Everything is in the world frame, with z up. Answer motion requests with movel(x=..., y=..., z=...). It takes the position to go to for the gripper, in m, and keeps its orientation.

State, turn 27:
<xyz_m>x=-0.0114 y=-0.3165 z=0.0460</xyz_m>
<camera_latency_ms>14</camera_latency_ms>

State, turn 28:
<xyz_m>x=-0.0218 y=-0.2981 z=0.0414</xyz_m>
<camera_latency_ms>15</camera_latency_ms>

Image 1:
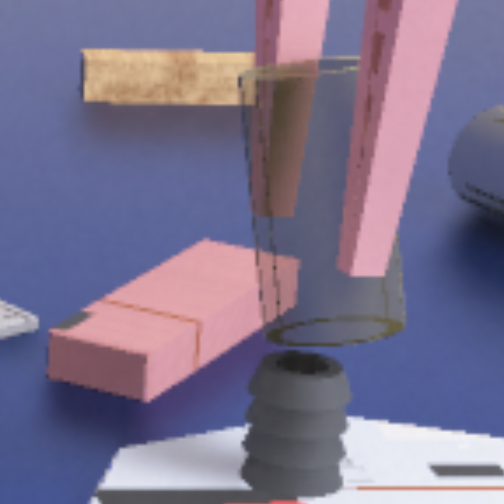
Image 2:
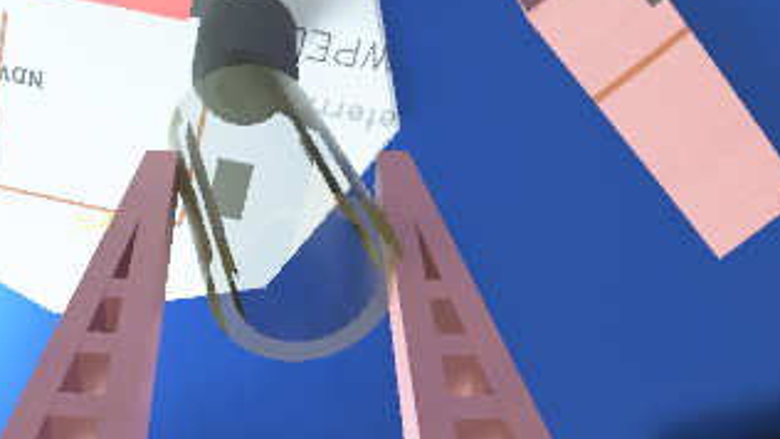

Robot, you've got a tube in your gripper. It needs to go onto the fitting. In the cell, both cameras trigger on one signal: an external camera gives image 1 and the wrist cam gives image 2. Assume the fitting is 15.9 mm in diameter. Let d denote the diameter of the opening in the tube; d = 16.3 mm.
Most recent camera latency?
15 ms

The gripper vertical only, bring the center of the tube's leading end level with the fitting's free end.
movel(x=-0.0218, y=-0.2981, z=0.0363)
